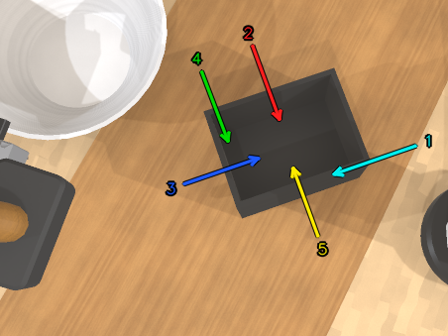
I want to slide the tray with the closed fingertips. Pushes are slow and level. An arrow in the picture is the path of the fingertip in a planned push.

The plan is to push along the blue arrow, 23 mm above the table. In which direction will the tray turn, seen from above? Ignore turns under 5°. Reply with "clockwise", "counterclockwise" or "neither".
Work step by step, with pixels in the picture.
The push goes from (184, 183) to (258, 158).
In the picture, it goes mostly right.
The center of mass is at (286, 148).
The push's line passes through the center of mass.
Pushing right, through the center of mass, slides it with almost no turn.
Answer: neither
